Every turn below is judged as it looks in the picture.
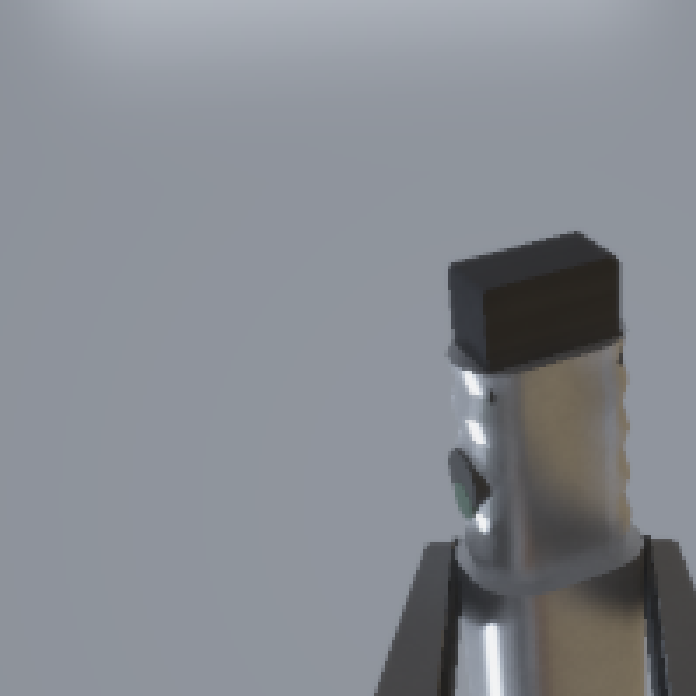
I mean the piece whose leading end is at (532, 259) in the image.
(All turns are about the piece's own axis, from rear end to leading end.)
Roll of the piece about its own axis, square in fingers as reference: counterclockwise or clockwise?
Counterclockwise
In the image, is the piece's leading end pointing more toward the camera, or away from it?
Toward
